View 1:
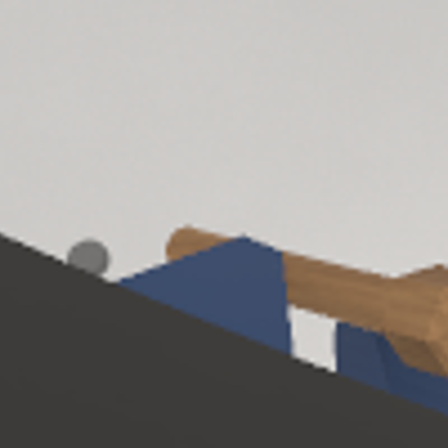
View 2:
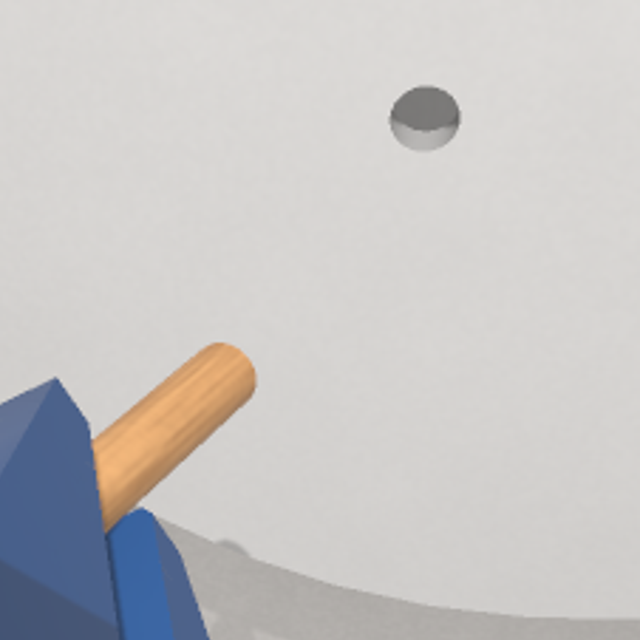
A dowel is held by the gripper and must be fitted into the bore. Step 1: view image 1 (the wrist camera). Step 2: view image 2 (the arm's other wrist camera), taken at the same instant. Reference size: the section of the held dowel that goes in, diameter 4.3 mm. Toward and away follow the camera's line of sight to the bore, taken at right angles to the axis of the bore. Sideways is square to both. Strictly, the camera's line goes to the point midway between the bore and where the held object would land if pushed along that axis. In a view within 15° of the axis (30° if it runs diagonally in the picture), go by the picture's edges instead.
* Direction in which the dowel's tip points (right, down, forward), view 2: [0.51, -0.44, 0.73]
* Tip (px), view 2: (224, 375)
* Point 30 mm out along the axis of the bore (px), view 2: (402, 322)
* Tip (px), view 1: (186, 249)
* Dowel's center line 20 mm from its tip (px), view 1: (307, 283)
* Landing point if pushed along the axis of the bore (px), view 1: (132, 176)
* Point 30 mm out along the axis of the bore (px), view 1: (131, 349)
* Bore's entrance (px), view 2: (424, 119)

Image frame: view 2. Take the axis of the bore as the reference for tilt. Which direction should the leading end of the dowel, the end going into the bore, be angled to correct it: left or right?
left
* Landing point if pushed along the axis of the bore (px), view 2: (279, 166)
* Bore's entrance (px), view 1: (88, 260)

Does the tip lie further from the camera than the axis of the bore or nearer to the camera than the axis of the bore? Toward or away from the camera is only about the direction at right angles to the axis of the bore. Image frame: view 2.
Further
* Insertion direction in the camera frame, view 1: [-0.26, -0.07, 0.96]
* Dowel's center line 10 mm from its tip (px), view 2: (150, 440)

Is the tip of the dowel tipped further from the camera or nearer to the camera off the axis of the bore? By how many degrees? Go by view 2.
5° further

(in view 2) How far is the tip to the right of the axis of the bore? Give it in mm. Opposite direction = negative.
-9.8

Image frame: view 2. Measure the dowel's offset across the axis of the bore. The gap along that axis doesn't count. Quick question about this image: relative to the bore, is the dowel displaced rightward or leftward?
It's displaced leftward.
